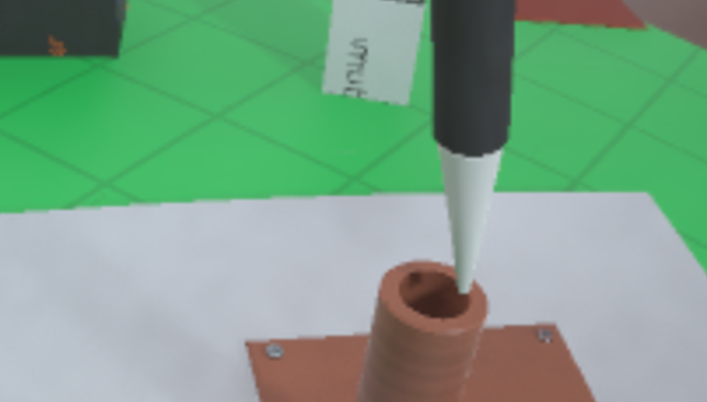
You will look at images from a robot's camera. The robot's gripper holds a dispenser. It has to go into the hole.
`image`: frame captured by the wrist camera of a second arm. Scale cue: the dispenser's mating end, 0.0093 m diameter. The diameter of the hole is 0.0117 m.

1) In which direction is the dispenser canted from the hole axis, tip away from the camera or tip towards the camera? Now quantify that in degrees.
Away, 6°

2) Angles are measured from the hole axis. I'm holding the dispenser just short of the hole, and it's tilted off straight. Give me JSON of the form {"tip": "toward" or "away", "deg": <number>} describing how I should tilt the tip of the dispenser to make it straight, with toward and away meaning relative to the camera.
{"tip": "toward", "deg": 6}

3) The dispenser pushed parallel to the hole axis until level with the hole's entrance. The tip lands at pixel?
[460, 301]

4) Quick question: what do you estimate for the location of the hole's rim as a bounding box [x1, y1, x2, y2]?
[398, 270, 470, 318]

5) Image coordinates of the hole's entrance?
[434, 294]

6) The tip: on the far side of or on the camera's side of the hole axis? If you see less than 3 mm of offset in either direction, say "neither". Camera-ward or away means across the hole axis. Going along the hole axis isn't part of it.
neither

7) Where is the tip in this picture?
[463, 289]

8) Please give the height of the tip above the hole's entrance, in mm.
2.4 mm

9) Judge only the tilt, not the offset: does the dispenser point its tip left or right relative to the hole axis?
Right

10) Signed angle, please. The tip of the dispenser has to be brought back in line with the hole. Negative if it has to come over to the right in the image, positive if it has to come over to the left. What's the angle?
9°

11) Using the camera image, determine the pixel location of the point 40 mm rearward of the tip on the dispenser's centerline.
[472, 67]
